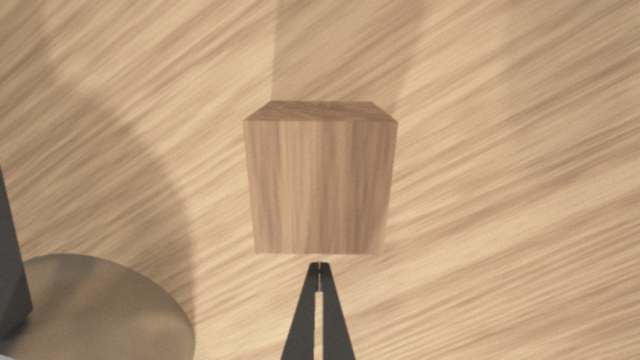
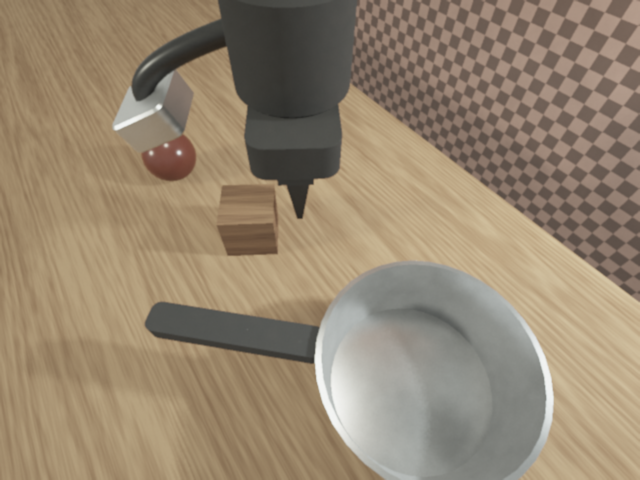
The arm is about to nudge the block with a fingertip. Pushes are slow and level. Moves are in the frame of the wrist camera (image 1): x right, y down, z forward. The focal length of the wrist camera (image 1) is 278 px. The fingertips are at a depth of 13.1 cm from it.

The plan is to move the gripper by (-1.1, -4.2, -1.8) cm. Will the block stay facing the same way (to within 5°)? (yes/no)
no
